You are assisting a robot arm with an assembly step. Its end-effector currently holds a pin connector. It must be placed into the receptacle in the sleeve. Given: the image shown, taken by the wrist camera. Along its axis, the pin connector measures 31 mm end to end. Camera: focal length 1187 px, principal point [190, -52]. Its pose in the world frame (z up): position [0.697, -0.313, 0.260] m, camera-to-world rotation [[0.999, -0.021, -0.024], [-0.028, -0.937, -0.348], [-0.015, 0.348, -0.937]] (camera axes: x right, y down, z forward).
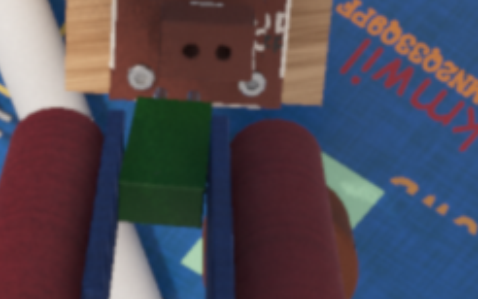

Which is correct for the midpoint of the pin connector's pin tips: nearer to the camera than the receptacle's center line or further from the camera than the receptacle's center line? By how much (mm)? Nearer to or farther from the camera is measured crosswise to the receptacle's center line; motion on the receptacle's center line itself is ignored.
4.3 mm further

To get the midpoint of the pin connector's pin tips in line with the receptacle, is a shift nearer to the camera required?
yes

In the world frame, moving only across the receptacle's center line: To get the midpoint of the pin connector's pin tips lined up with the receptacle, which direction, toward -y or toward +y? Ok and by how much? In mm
4.0 mm +y

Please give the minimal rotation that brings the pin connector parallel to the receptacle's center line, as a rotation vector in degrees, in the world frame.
[0, 3, 0]

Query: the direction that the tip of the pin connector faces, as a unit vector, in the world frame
[0.05, 0.00, -1.00]

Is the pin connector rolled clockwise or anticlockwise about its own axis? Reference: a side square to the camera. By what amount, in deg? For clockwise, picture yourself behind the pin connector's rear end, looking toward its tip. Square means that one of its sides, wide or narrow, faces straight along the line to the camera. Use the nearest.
5° anticlockwise

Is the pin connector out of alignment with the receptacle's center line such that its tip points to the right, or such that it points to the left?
right

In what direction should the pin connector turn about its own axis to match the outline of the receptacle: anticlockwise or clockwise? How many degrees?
0°

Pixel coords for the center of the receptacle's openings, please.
[206, 52]

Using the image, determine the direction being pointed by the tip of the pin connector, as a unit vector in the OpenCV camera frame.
[0.06, -0.35, 0.94]

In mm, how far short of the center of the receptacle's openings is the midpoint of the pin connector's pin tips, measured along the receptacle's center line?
6.2 mm

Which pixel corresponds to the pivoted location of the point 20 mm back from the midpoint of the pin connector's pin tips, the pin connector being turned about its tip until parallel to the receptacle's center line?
[173, 162]

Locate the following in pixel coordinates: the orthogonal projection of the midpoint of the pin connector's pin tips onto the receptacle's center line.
[206, 70]

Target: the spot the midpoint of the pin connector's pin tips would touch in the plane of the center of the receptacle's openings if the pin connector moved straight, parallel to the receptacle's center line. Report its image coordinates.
[178, 76]
